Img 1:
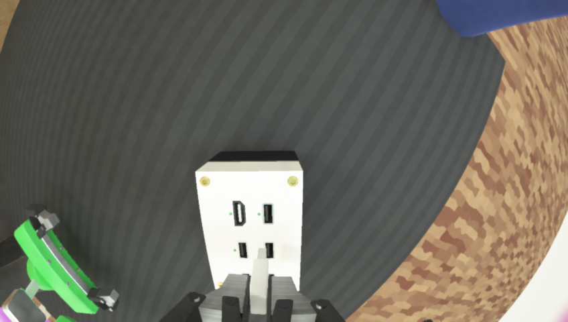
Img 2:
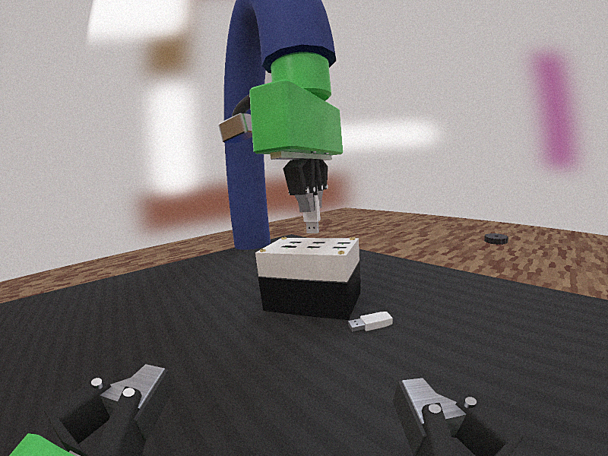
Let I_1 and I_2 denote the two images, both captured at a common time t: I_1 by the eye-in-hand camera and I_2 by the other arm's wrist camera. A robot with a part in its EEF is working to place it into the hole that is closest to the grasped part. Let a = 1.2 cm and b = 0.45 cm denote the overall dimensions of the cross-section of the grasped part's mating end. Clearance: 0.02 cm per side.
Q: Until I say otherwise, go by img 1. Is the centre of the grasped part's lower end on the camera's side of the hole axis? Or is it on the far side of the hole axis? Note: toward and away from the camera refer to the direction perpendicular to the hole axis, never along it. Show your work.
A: Img 1: tip at (262, 256), hole at (269, 250)
Img 2: tip at (313, 232), hole at (318, 242)
Let g be the gap along the axis, d the offset away from img 1's camera, and s the offset to the right in img 1
s ≈ -4.2 mm
In img 1 it looks 3.4 mm out along the axis: 0.58 g + 0.81 d + 0.02 s = 3.4
In img 2 it looks 10.4 mm out along the axis: 0.97 g - 0.1 d + 0.23 s = 10.4
Solving: g = 11.3 mm, d = -3.8 mm
Final answer: Camera's side
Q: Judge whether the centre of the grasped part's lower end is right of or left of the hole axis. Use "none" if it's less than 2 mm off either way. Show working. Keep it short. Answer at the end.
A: Tip at (262, 256), hole at (269, 250)
Gap along the axis ≈ 11.2 mm
Pushed straight in, it lands at (263, 245)
Its miss has a component of 6.7 px left
Scale that way ≈ 1.61 px/mm
Offset = 6.7 / 1.61 = 4.2 mm
Final answer: Left
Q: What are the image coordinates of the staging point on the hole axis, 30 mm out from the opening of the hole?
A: (268, 283)
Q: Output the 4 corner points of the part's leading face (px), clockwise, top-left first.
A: (258, 247), (266, 247), (266, 264), (258, 263)
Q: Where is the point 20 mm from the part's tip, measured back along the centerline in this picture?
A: (260, 279)
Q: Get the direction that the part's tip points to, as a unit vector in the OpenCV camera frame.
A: [-0.03, -0.19, 0.98]
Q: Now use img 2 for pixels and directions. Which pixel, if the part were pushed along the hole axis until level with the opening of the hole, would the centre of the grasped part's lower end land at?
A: (313, 243)
